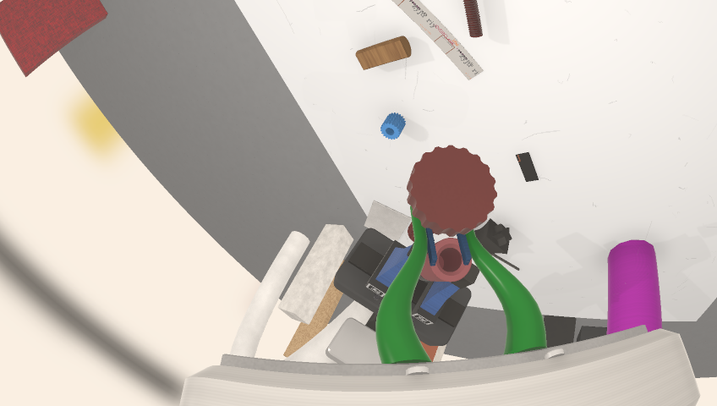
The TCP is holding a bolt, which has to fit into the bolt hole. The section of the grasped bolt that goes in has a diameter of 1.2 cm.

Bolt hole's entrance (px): (451, 259)
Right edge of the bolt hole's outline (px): (463, 259)
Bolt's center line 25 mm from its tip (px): (428, 220)
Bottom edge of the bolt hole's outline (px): (451, 272)
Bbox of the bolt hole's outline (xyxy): [439, 247, 463, 271]
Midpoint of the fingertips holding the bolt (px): (437, 203)
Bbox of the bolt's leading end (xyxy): [407, 221, 429, 243]
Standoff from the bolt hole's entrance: 0.73 cm
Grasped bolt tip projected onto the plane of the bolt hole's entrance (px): (416, 234)
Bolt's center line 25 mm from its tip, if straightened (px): (428, 224)

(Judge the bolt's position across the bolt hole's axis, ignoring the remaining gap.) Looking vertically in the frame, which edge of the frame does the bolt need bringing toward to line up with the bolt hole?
The bottom edge

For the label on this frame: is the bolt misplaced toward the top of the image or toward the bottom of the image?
Top

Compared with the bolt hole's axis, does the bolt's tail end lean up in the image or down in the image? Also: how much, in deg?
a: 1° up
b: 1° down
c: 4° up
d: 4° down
c

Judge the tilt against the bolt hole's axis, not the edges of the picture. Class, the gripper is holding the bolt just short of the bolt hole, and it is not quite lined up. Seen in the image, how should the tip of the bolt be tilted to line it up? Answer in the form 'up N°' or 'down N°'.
up 4°
